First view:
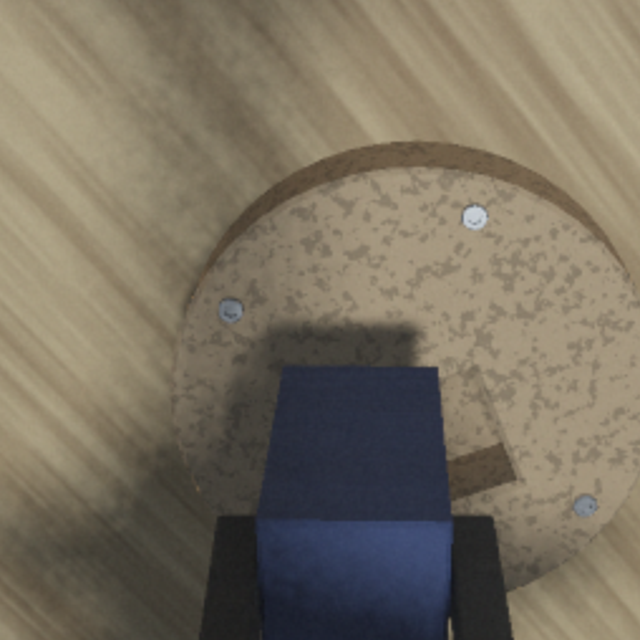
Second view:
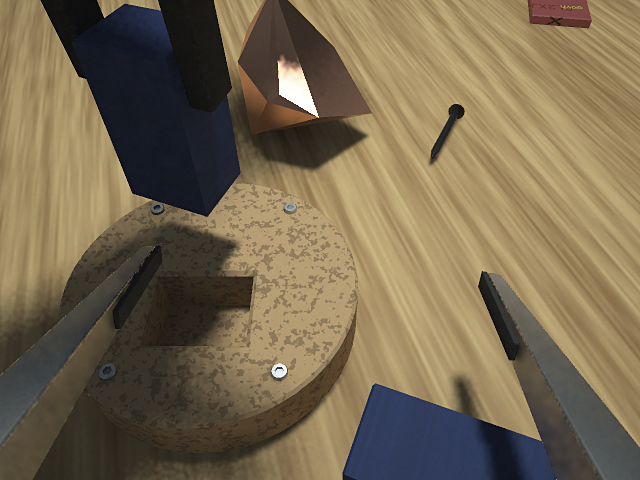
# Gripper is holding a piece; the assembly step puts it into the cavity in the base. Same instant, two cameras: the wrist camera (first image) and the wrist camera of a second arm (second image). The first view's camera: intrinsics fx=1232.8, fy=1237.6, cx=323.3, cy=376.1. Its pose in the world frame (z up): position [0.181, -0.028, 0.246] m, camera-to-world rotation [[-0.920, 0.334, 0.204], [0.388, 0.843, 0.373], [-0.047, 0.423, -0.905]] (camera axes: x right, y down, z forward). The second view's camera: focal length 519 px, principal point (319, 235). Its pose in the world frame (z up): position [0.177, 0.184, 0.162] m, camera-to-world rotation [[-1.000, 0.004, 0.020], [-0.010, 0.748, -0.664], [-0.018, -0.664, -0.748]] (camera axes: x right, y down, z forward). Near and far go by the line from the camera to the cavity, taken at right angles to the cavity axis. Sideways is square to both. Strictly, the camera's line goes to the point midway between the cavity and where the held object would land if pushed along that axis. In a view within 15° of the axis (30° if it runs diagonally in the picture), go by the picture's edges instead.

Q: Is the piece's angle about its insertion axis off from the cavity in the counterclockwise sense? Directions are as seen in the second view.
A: No.

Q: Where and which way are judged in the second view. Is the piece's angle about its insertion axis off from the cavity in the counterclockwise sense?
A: No.

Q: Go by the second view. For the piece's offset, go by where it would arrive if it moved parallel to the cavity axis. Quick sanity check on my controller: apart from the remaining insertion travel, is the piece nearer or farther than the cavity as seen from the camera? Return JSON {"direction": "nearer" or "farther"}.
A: {"direction": "farther"}

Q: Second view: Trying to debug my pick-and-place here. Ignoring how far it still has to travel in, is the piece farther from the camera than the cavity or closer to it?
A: Farther

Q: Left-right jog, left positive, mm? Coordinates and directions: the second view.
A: 8.0 mm

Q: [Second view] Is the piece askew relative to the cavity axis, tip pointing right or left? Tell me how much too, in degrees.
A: 0 deg
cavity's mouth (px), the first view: (420, 455)
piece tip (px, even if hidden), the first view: (360, 417)
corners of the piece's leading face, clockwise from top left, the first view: (287, 367), (433, 368), (431, 466), (290, 464)
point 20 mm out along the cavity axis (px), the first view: (423, 505)
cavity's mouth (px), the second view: (198, 307)
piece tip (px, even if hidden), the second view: (188, 184)
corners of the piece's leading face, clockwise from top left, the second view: (170, 156), (238, 175), (207, 216), (136, 194)
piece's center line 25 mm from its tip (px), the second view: (169, 119)
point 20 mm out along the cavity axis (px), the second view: (185, 269)
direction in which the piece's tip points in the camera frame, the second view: [0.02, 0.66, 0.75]
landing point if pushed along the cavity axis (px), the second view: (205, 245)
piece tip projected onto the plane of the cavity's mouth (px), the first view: (363, 350)
